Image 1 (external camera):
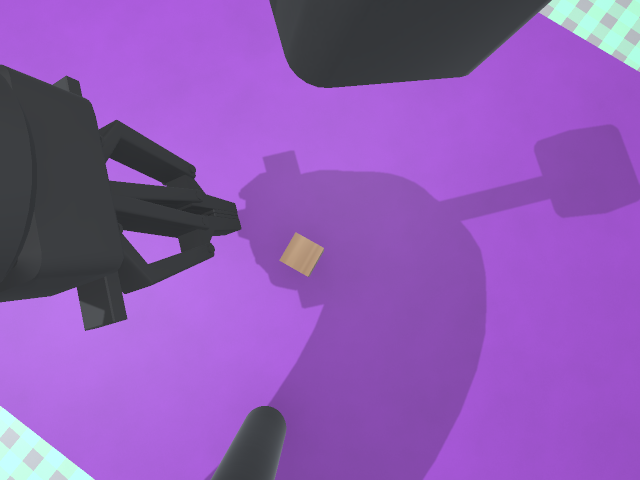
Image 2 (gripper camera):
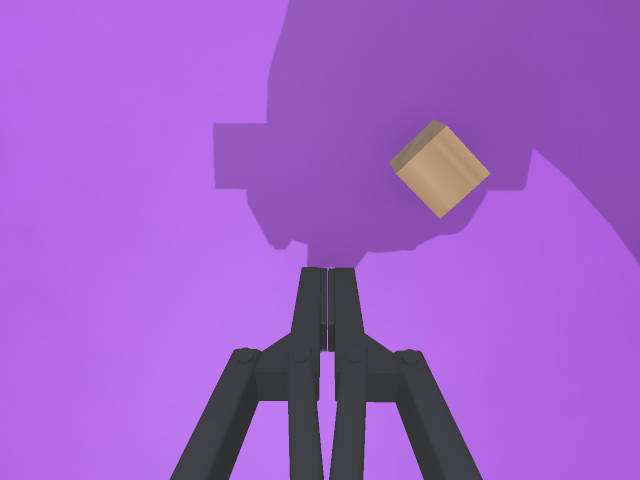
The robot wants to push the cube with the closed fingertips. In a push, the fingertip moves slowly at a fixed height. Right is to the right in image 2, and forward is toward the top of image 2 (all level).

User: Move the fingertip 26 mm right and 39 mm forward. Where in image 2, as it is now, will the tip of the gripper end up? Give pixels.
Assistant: (410, 167)

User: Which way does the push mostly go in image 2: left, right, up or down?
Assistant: up

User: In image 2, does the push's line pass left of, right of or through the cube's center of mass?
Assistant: Left of it

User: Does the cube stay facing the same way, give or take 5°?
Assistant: No.
